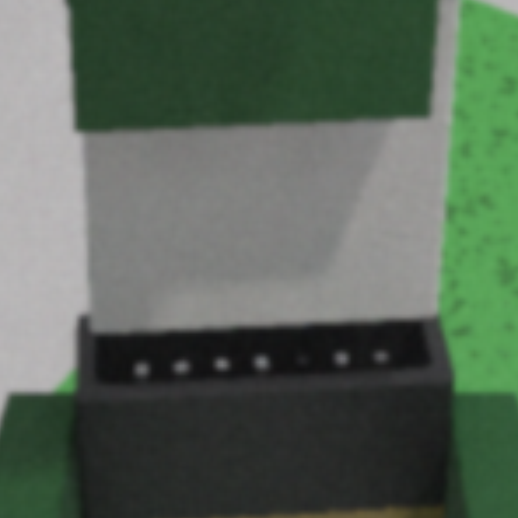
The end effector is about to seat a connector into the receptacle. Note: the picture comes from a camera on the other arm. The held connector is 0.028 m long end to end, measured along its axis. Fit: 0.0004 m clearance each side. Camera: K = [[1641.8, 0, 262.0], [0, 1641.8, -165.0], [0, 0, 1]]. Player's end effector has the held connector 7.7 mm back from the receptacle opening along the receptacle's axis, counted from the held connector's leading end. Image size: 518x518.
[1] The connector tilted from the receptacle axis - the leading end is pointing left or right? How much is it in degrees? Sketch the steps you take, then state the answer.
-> Leading end at [262, 300]
10 mm back along its center line: [263, 185]
If it were straight, that would be at [263, 185]
The difference has a component of 0.5 px right
At about 14.78 px/mm, that's 0.5 / 14.78 = 0.0 mm
Its back end leans asin(0.0 / 10) = 0° that way
Final answer: 0°
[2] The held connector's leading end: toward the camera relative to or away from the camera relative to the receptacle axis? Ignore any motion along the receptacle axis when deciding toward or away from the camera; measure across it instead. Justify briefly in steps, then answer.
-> Leading end at [262, 300], receptacle at [262, 346]
Gap along the axis ≈ 7.7 mm
Pushed straight in, it lands at [261, 384]
Its miss has a component of 37.6 px toward the camera
Scale that way ≈ 9.8 px/mm
Offset = 37.6 / 9.8 = 3.8 mm
Final answer: Toward
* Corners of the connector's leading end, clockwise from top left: [91, 282], [424, 267], [437, 319], [90, 336]
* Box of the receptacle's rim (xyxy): [94, 309, 434, 386]
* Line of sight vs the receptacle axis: 47°
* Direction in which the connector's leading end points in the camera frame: [-0.01, 0.90, 0.43]
